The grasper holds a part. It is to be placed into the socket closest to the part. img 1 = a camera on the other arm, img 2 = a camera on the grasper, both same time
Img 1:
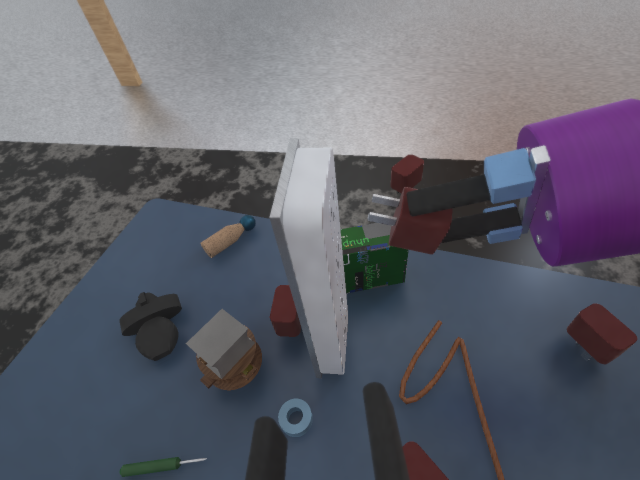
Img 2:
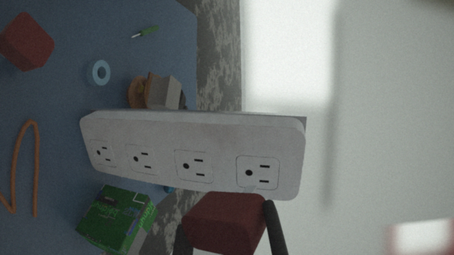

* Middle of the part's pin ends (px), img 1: (369, 211)
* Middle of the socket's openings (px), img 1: (333, 209)
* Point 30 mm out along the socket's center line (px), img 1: (385, 210)
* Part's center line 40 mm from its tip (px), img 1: (436, 225)
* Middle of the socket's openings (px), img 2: (257, 173)
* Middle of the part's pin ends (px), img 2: (245, 194)
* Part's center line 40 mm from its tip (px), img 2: (217, 234)
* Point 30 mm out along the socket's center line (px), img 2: (250, 201)
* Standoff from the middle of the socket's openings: 20.9 mm
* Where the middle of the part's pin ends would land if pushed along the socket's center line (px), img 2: (251, 176)
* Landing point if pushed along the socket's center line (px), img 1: (333, 211)

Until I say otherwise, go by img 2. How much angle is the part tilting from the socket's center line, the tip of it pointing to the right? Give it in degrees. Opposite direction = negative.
10.8

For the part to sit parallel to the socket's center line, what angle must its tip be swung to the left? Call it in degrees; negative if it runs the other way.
10.8

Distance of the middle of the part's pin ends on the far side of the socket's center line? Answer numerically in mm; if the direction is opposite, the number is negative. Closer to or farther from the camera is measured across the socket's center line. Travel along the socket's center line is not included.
3.7

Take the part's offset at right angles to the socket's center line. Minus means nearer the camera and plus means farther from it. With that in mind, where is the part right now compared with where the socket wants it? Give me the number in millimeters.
+3.7 mm

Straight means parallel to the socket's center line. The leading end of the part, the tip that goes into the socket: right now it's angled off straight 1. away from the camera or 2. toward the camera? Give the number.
1

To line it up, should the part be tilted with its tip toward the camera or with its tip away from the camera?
Tilt it 4.6° with its tip toward the camera.

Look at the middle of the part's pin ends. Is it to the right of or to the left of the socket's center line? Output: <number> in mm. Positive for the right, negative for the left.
-3.7

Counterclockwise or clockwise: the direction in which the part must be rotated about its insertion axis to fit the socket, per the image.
clockwise

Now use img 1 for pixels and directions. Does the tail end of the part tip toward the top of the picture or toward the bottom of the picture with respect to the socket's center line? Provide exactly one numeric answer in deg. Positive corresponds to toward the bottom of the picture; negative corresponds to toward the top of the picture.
11.5

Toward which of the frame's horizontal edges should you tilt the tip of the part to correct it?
Toward the bottom edge
